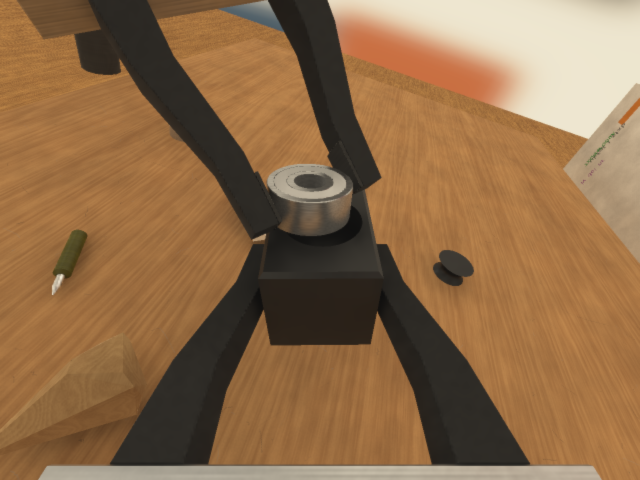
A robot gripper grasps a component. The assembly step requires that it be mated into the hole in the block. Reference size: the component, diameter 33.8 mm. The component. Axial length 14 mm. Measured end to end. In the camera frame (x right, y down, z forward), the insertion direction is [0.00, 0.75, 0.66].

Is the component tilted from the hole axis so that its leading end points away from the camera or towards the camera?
towards
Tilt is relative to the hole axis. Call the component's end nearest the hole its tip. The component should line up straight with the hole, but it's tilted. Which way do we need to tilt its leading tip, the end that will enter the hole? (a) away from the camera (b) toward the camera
a
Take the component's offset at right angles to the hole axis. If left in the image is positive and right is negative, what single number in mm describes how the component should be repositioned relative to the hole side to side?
-5.5 mm
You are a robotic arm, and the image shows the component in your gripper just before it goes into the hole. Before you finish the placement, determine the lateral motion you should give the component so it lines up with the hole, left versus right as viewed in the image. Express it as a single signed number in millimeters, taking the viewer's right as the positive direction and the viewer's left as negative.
+5.5 mm
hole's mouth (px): [322, 219]
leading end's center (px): [309, 212]
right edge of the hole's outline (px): [362, 219]
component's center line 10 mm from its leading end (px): [309, 190]
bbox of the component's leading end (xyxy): [268, 193, 349, 235]
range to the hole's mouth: 13.7 cm
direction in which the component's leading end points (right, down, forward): [-0.05, 0.80, 0.59]
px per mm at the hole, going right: 2.3
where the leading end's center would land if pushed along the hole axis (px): [309, 219]
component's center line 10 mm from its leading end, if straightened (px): [308, 192]
